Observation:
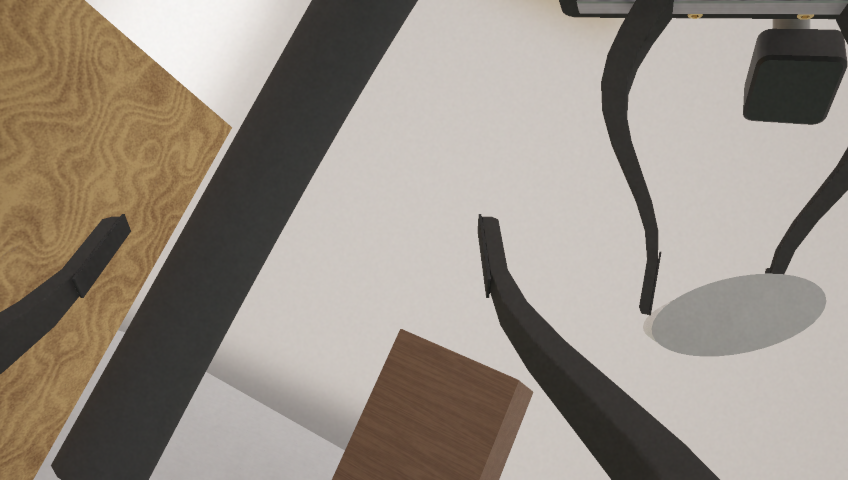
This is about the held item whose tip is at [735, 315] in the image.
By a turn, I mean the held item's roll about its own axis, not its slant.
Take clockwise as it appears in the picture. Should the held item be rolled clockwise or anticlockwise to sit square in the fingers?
clockwise
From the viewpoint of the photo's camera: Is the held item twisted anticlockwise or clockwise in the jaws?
anticlockwise
